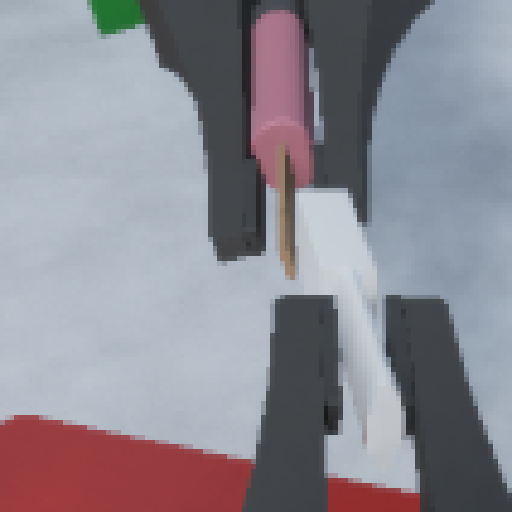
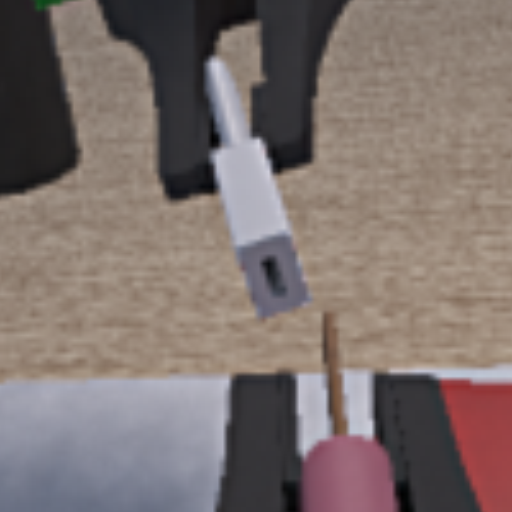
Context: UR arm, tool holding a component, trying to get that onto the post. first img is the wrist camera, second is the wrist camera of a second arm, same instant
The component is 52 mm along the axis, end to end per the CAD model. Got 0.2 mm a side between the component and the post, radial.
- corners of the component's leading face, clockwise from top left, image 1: (297, 190), (348, 189), (345, 262), (296, 263)
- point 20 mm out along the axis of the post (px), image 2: (320, 252)
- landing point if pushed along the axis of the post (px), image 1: (321, 217)
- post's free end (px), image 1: (287, 263)
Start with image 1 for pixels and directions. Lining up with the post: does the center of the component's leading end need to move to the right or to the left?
left
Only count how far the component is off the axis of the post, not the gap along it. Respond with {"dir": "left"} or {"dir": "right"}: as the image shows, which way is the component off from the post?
{"dir": "right"}
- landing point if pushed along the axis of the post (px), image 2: (274, 287)
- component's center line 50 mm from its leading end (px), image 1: (381, 418)
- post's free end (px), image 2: (328, 329)
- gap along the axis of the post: 2.4 mm
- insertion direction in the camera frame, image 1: [0.01, -0.50, 0.86]
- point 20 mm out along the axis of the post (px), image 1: (289, 344)
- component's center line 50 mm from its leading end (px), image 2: (224, 95)
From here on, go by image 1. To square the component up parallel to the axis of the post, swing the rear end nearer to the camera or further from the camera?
further
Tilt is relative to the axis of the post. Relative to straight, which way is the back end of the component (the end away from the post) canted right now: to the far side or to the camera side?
Camera side
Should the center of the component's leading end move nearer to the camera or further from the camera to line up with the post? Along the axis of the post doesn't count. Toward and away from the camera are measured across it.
further
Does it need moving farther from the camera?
Yes.
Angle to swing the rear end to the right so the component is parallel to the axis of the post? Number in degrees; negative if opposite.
-5.5
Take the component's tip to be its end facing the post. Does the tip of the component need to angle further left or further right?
Further right
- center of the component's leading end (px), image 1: (322, 226)
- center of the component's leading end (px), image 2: (274, 277)
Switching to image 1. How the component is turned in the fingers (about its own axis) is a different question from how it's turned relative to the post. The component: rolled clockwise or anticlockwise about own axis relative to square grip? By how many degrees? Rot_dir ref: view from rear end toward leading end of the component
anticlockwise, 0.3 degrees
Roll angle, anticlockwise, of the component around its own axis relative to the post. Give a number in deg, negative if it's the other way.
-17.2
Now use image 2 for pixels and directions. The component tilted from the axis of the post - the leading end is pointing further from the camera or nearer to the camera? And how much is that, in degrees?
further, 4.4 degrees
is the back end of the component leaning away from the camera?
no
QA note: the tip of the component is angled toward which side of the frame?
Right
